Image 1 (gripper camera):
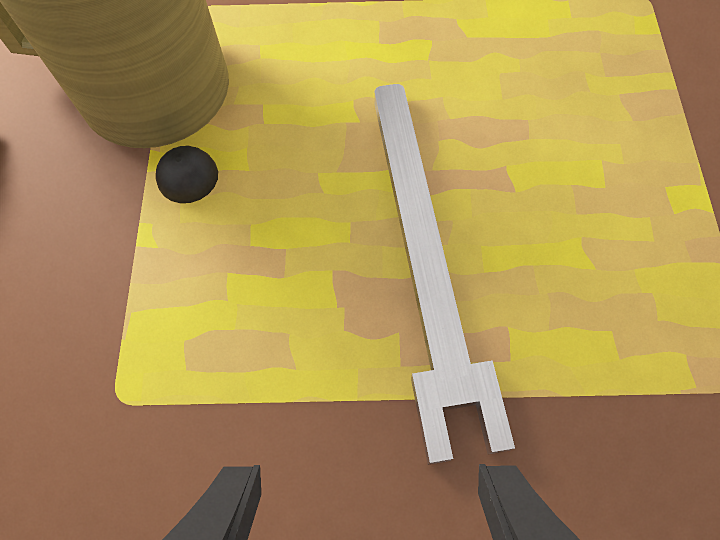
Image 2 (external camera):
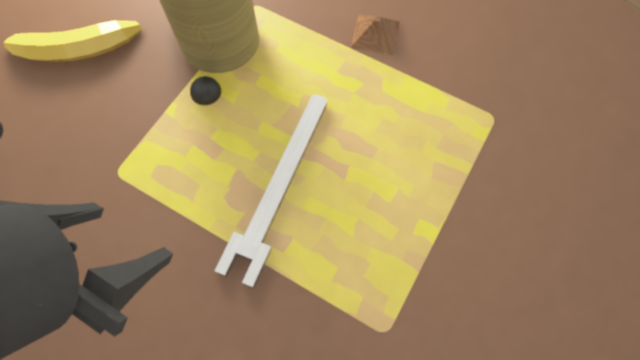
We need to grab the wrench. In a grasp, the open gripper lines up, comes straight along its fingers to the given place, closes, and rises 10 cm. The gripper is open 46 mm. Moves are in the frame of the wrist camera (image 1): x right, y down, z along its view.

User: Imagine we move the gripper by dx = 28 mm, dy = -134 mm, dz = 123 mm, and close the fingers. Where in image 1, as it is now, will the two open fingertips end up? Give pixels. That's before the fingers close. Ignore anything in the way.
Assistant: (376, 58) and (484, 57)

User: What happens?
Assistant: The fingers miss it, and close on air.

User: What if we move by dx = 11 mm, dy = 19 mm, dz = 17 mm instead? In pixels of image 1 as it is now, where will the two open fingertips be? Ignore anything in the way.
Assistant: (318, 531) and (509, 531)

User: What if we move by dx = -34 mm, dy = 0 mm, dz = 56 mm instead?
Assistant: (181, 413) and (329, 412)

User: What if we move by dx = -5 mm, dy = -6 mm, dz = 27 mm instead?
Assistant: (261, 419) and (438, 418)

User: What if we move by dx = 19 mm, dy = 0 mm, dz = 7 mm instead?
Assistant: (351, 467) and (557, 467)
